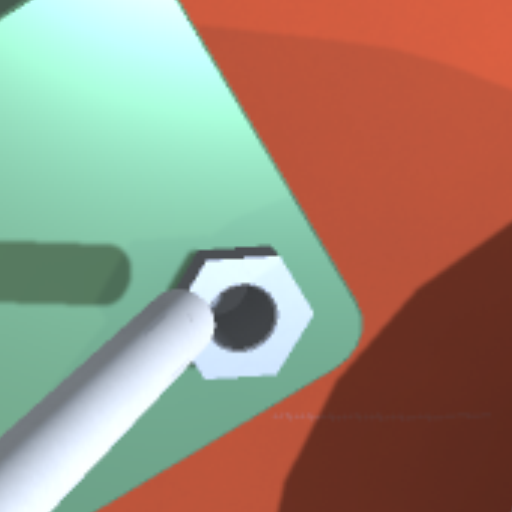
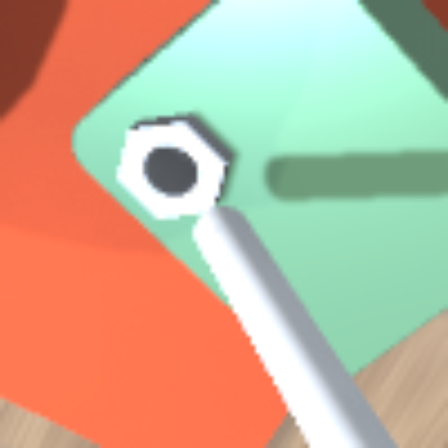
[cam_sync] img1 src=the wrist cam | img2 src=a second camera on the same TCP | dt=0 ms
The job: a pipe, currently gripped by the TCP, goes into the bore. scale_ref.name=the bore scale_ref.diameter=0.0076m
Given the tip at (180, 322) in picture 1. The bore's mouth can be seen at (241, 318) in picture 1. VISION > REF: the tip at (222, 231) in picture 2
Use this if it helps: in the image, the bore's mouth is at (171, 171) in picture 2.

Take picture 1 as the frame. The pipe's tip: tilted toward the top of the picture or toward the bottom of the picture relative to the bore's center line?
Down
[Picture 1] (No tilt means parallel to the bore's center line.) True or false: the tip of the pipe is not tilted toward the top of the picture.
True
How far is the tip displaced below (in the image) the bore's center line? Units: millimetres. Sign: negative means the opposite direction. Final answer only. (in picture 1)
-4.1
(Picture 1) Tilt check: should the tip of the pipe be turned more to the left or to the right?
left
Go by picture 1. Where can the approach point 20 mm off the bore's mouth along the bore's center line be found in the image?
(290, 381)
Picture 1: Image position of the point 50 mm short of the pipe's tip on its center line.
(21, 477)
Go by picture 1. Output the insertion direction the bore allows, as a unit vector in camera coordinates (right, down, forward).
[-0.03, -0.34, 0.94]
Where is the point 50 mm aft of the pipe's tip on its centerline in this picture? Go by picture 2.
(330, 407)
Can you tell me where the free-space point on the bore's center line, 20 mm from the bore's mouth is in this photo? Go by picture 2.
(125, 230)
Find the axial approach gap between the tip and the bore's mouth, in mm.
13.3 mm
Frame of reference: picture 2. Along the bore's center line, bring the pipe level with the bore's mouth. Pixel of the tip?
(246, 192)
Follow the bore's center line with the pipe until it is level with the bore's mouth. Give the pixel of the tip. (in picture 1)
(153, 283)
